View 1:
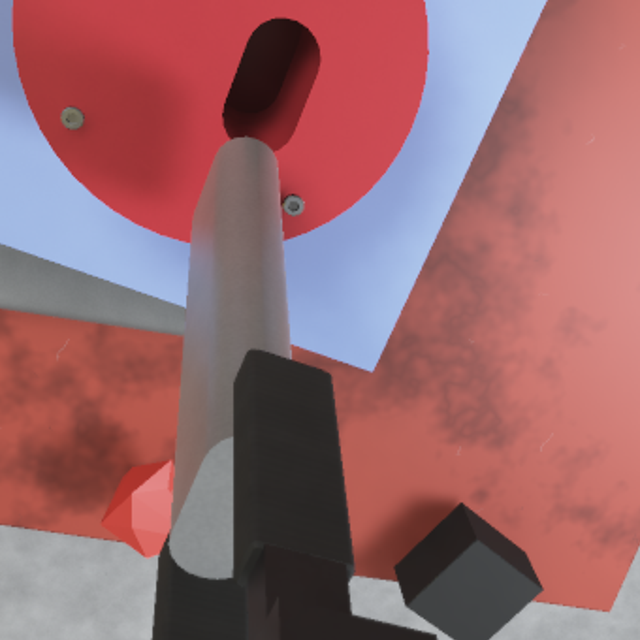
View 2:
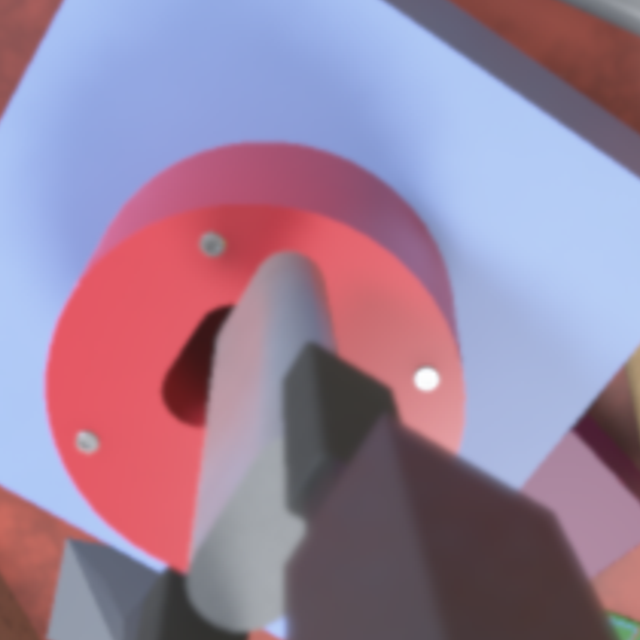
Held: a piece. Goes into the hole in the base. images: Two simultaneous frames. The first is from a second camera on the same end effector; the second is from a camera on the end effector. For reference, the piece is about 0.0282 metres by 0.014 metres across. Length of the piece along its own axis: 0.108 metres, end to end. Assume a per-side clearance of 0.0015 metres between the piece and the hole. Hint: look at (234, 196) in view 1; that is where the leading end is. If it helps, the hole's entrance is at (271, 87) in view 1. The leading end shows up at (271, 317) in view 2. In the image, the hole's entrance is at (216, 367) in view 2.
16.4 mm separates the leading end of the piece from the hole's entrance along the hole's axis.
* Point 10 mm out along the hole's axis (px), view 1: (274, 96)
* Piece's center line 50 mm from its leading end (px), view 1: (234, 308)
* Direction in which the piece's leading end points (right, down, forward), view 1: [-0.13, -0.60, 0.79]
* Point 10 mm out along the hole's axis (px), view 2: (211, 387)
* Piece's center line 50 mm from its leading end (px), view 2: (272, 393)
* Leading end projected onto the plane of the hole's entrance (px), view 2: (276, 288)
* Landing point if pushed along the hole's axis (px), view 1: (231, 176)
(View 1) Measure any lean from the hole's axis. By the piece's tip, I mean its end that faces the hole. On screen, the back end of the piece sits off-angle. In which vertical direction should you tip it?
Up
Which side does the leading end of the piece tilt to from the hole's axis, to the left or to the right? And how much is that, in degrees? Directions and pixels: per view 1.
Right, 3 deg
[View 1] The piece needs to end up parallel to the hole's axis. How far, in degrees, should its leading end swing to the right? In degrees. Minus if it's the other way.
-3
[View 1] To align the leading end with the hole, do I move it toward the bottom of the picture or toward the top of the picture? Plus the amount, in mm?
Up, 19.7 mm
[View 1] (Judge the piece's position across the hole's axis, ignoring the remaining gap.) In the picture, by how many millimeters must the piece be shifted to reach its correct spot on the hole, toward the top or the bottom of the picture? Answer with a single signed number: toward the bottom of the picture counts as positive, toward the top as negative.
-19.7 mm
